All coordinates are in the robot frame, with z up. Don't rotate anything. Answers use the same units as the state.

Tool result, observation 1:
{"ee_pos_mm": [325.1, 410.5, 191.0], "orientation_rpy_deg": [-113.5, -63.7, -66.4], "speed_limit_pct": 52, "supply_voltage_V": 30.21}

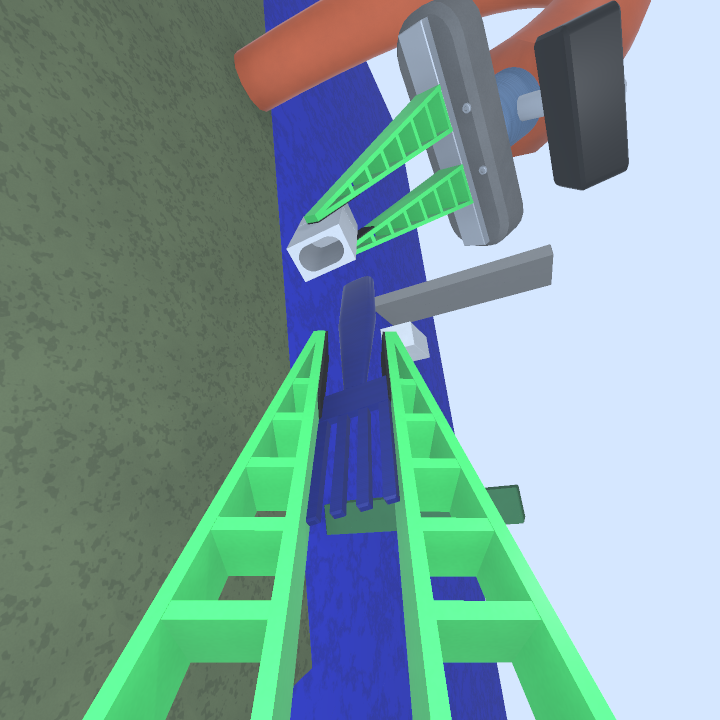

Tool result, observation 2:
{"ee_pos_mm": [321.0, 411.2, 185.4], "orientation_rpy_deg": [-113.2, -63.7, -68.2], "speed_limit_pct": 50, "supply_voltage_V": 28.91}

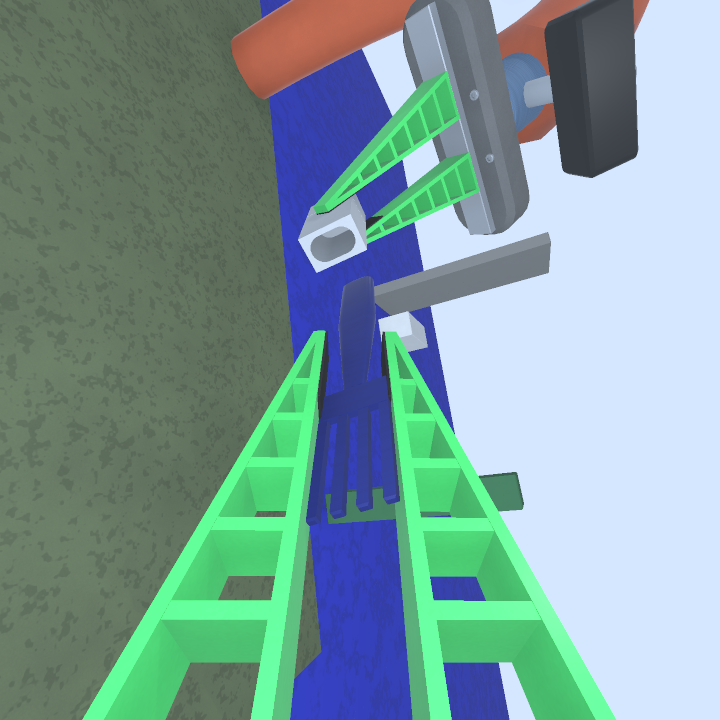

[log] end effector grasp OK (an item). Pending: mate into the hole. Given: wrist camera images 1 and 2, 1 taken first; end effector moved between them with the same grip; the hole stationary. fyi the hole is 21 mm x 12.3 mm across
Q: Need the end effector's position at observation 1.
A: [325.1, 410.5, 191.0]

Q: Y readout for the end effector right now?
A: 411.2

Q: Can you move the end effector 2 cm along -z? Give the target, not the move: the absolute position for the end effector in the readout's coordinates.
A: [321.0, 411.2, 165.4]
